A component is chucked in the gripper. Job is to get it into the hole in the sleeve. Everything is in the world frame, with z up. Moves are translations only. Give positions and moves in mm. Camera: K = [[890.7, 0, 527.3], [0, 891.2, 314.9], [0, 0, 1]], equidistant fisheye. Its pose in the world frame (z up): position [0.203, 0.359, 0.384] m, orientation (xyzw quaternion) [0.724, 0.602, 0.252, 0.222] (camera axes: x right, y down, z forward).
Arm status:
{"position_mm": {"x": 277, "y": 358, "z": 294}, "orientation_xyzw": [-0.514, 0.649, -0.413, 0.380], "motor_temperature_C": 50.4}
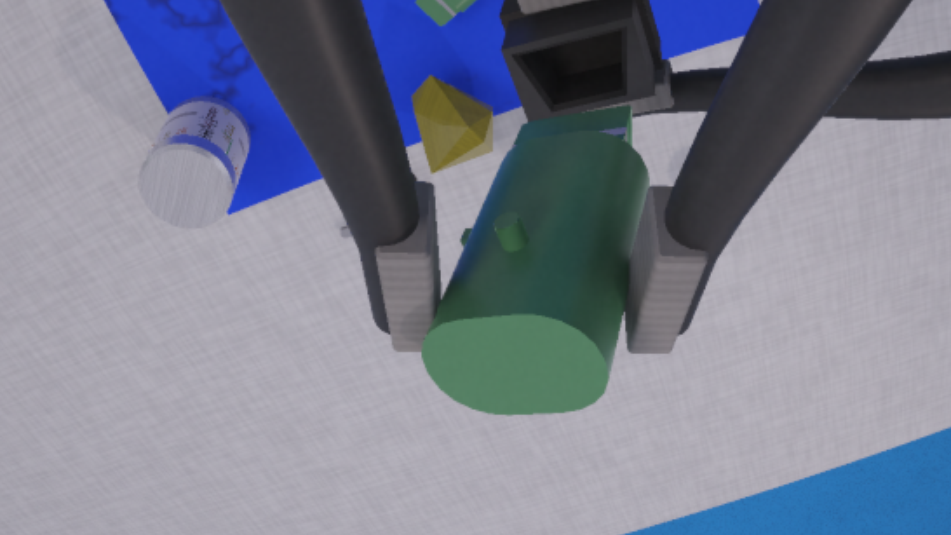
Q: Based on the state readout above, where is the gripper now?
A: {"x": 277, "y": 358, "z": 294}
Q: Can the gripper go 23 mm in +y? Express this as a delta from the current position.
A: {"x": 0, "y": 23, "z": 0}
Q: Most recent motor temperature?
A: 50.4 C
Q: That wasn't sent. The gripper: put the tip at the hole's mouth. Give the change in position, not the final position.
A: {"x": -2, "y": 2, "z": -22}
